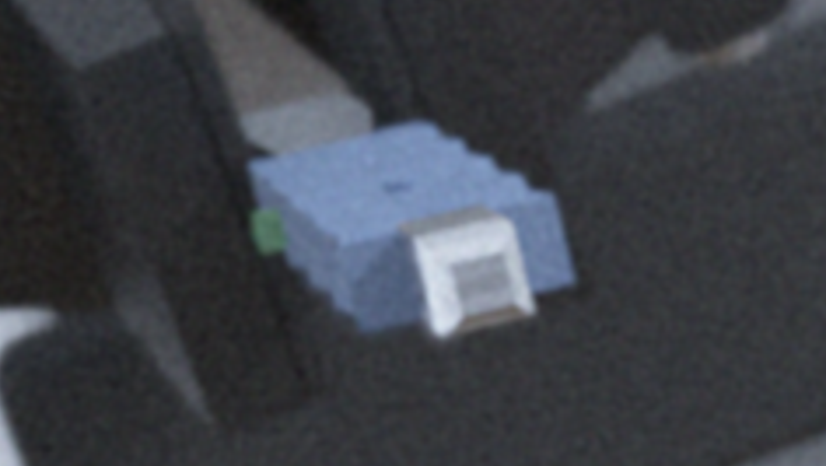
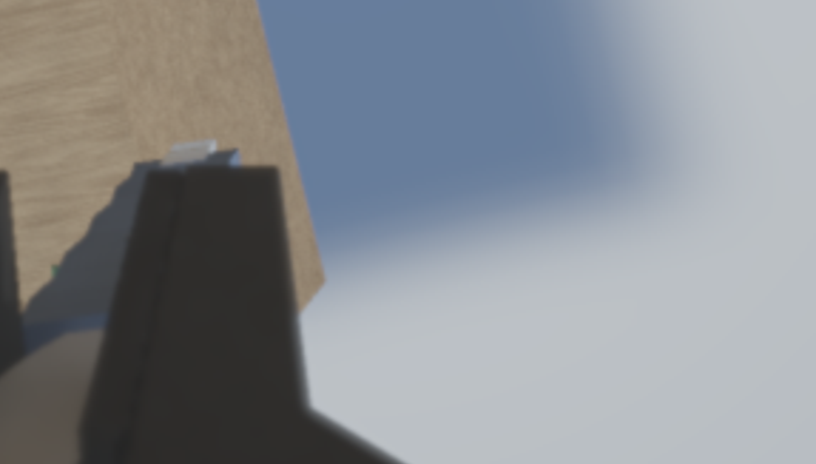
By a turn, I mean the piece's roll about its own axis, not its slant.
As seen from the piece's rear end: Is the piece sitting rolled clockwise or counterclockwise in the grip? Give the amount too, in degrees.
8° counterclockwise
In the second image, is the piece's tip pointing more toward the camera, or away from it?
Away
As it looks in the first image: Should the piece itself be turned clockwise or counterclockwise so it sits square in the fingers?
Counterclockwise
